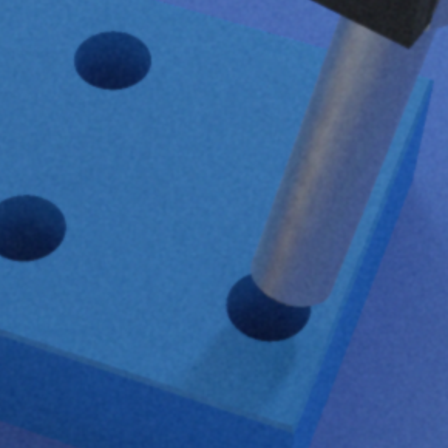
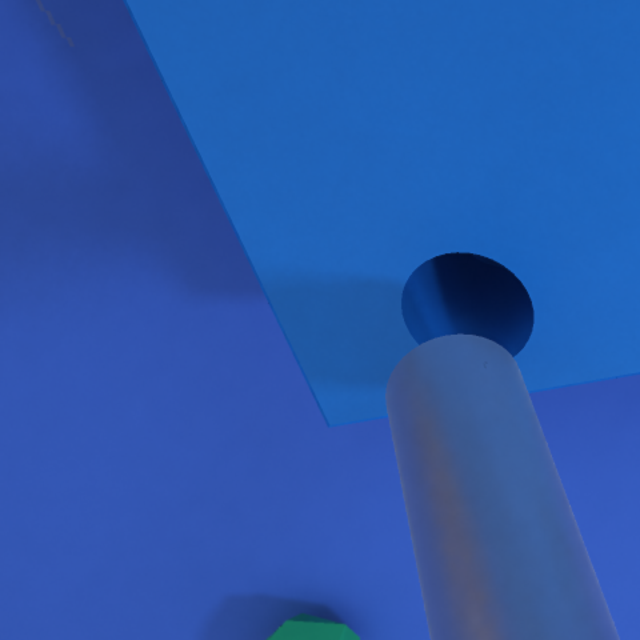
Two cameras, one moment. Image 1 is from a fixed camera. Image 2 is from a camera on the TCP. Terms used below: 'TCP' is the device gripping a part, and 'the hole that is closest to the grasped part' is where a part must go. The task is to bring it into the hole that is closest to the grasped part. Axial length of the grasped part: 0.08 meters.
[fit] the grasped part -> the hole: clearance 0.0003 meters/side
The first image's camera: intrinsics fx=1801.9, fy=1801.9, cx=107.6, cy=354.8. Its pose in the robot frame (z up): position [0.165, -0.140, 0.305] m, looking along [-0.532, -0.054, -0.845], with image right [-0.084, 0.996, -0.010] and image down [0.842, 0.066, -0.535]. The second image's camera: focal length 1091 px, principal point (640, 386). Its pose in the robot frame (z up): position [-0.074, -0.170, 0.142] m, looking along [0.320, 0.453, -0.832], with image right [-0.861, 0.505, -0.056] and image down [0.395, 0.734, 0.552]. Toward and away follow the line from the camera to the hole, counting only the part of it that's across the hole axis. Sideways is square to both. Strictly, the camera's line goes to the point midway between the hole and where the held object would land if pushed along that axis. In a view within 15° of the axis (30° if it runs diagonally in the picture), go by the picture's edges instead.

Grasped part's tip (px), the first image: (289, 283)
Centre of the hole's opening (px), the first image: (268, 305)
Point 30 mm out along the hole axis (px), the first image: (280, 205)
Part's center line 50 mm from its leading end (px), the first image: (379, 46)
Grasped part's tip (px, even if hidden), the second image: (453, 385)
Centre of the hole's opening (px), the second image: (467, 312)
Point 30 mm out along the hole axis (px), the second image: (407, 472)
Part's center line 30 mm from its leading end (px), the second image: (505, 574)
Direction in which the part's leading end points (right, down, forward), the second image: [-0.29, -0.56, 0.78]
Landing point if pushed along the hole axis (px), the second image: (470, 338)
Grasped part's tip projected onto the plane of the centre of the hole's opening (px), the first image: (284, 315)
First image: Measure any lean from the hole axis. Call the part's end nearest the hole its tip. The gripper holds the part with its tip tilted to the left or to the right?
The tip is tilted to the left.
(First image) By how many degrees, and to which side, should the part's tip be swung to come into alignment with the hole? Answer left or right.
10.7 degrees, right
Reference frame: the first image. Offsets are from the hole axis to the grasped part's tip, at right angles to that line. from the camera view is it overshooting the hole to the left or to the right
to the right
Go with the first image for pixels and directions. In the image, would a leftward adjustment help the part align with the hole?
Yes
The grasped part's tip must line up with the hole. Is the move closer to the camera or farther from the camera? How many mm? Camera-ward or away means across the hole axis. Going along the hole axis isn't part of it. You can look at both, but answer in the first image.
Farther, 1.6 mm
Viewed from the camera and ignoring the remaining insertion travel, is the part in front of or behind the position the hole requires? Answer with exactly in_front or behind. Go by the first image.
in_front
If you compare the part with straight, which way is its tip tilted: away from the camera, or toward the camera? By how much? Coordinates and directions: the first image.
Toward the camera, 17.1 degrees
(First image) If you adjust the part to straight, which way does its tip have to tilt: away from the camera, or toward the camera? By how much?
Away from the camera, 17.1 degrees
